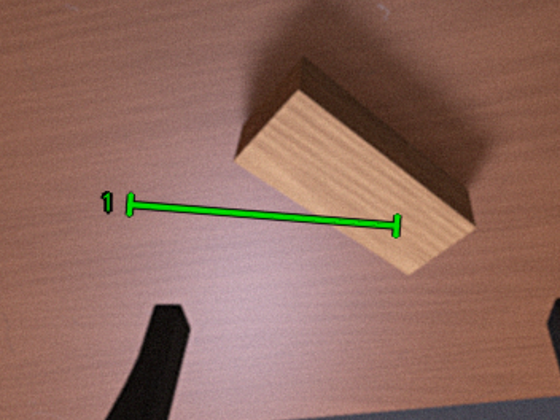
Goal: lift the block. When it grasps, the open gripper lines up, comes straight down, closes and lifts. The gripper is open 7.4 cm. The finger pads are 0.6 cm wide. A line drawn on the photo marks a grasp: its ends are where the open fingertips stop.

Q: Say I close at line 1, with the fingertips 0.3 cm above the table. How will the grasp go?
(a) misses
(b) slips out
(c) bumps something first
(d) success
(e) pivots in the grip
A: c
